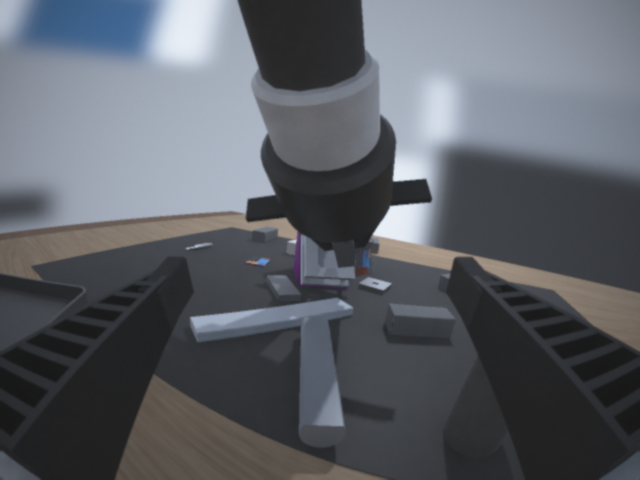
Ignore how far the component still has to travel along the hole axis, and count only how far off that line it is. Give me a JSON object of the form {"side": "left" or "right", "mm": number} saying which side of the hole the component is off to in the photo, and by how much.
{"side": "right", "mm": 15.2}
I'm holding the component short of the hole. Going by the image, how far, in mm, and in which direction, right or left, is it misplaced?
15.2 mm, right
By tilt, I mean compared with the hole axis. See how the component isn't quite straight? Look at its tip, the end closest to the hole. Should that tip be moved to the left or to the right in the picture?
Left
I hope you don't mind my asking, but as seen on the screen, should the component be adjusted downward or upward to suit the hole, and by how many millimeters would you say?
Upward, 3.2 mm
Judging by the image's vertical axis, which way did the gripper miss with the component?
Down
